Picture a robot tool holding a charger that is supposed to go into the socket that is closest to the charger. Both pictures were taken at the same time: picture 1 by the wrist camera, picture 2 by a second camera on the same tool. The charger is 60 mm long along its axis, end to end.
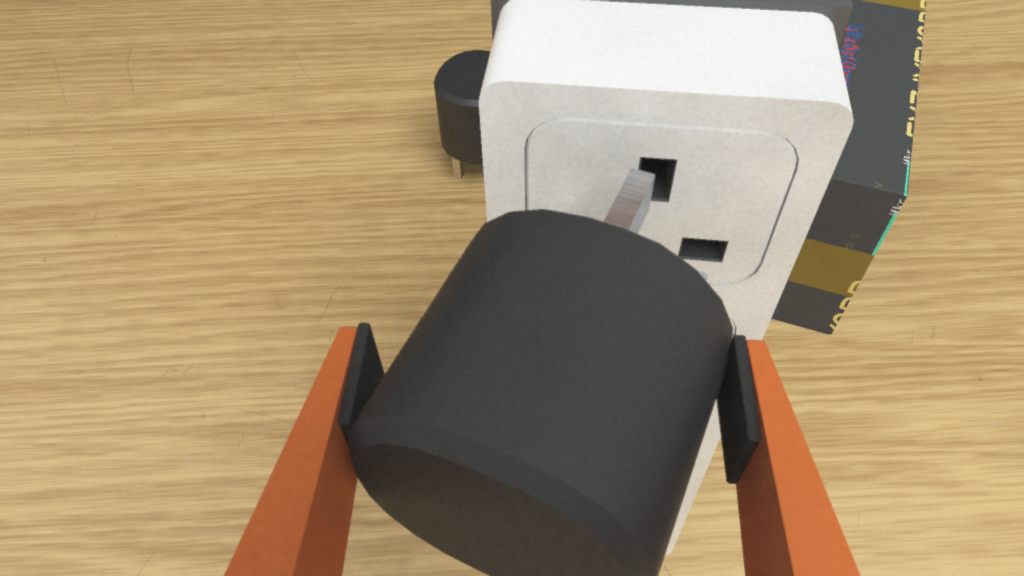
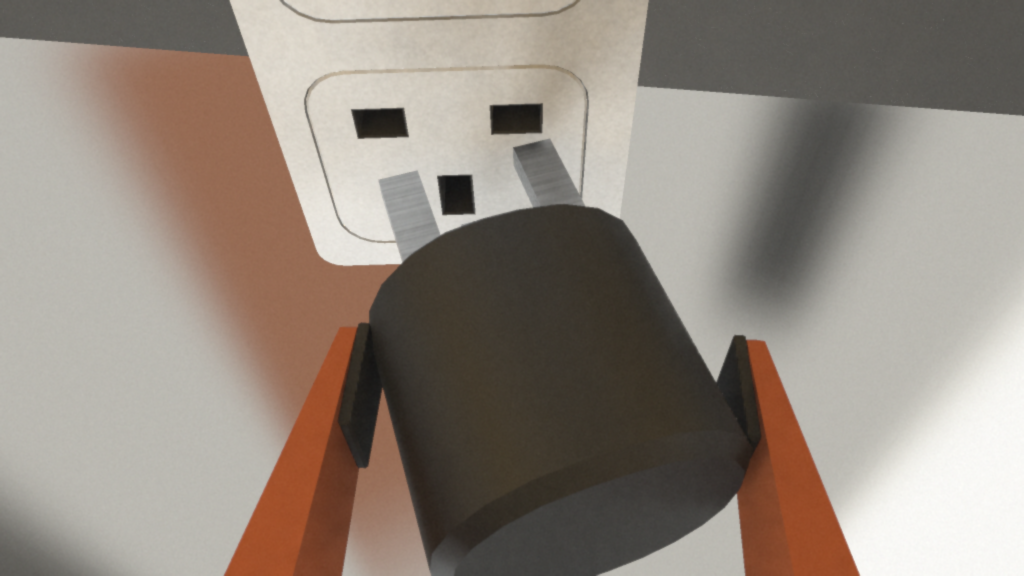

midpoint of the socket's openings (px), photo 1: (649, 210)
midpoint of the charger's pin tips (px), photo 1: (636, 219)
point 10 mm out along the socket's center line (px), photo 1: (648, 252)
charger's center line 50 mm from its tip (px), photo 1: (516, 467)
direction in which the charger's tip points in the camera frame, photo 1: [0.41, -0.72, 0.56]
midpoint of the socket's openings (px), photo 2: (453, 164)
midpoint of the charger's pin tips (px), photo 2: (469, 206)
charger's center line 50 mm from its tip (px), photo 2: (574, 467)
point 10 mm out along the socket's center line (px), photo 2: (451, 207)
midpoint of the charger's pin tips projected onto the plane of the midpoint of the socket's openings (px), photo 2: (470, 180)
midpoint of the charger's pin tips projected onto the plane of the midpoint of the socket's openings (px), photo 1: (637, 193)
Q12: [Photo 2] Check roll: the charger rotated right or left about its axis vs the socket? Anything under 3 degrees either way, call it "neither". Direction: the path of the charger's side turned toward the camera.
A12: neither
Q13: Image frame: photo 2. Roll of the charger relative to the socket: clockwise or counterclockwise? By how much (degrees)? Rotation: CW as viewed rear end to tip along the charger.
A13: 0 degrees
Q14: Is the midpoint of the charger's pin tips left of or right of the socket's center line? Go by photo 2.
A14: right
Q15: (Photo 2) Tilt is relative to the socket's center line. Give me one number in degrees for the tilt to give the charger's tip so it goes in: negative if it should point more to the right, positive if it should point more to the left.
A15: -17°
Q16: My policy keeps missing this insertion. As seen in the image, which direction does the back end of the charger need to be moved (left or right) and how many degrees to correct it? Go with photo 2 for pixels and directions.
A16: Left, 17 degrees
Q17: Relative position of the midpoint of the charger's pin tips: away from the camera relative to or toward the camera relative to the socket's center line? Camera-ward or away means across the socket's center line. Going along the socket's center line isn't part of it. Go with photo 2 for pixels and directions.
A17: away
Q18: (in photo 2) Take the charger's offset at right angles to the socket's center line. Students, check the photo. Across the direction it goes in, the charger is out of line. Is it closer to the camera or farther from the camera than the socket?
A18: Farther
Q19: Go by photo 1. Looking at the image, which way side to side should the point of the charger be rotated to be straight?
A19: Left
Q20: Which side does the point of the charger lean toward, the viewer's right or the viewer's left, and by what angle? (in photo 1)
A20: The viewer's right, 17°
